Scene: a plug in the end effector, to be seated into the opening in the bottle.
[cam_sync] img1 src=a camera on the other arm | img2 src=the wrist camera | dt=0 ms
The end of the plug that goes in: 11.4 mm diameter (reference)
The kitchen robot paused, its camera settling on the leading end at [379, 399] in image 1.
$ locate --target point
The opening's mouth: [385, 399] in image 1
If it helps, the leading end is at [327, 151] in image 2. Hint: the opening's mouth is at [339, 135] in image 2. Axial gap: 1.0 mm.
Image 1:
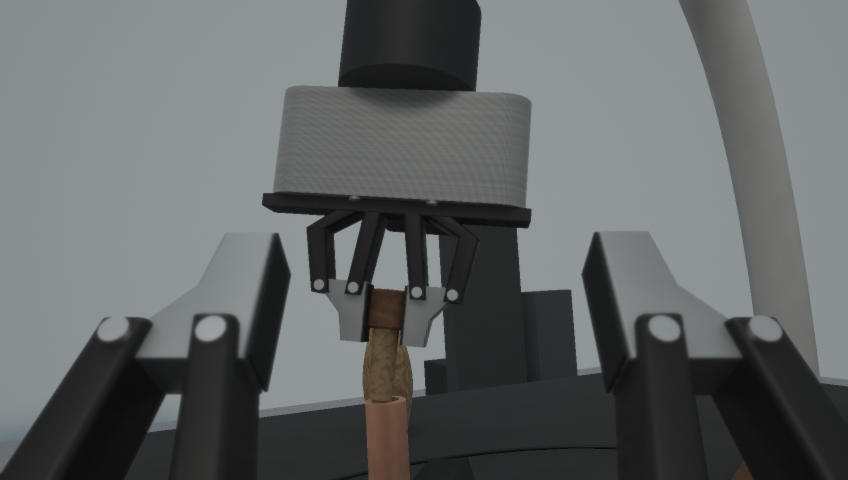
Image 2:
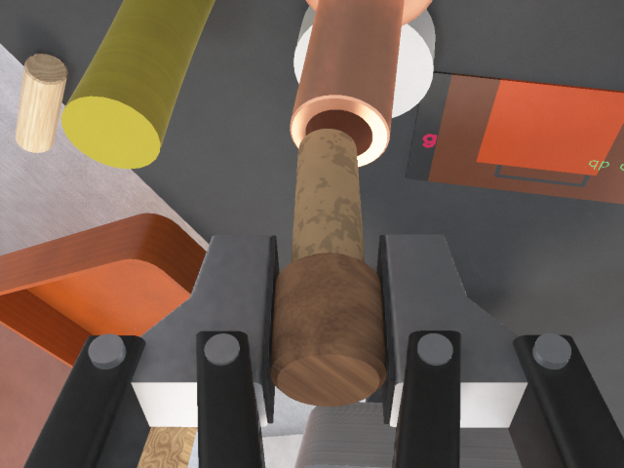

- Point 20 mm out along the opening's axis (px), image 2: [324, 223]
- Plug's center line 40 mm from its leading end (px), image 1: [388, 306]

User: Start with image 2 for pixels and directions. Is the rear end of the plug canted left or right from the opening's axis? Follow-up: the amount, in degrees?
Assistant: Right, 7 degrees

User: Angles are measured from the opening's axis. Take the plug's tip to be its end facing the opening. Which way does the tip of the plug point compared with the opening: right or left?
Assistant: Left
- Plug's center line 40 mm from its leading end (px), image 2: [328, 338]
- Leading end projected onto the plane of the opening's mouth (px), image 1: [379, 401]

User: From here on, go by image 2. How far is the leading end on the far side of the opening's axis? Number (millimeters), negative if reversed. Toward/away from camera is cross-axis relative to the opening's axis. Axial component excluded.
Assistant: 3.6

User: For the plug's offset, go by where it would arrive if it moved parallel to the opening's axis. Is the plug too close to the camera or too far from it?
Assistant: Too far
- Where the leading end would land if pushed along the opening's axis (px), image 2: [328, 147]
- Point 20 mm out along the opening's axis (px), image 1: [383, 353]

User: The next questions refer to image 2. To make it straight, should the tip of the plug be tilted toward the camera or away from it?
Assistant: The tip should be tilted 5° toward the camera.

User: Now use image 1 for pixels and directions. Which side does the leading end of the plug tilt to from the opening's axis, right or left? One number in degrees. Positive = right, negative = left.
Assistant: -8

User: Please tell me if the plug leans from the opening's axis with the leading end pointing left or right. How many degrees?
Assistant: Left, 8 degrees
